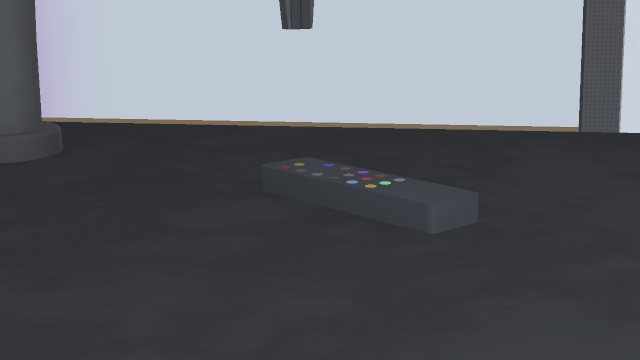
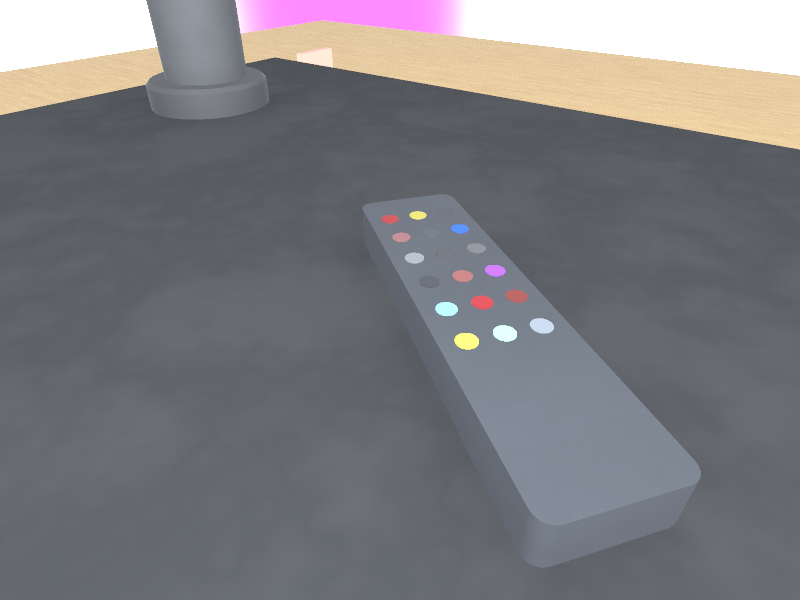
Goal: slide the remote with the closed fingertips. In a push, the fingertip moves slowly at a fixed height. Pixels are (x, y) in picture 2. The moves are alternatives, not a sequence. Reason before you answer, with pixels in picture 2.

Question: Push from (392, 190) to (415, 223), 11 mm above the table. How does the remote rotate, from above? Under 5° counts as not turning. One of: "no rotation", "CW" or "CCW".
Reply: Center of mass: (474, 316)
The line of the push goes through the center of mass.
That leaves almost no lever to turn it.
Answer: no rotation

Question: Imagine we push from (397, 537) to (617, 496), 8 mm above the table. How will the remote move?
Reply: Center of mass: (474, 316)
Looking along the push, its line passes 70 mm right of the center of mass.
Pushing on the right turns it counterclockwise.
Answer: It slides, and turns counterclockwise by about 20° (seen from above).

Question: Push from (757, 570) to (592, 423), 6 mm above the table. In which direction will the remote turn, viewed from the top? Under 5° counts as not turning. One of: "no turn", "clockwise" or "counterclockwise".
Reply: Center of mass: (474, 316)
Looking along the push, its line passes 1 mm right of the center of mass.
That leaves almost no lever to turn it.
Answer: no turn
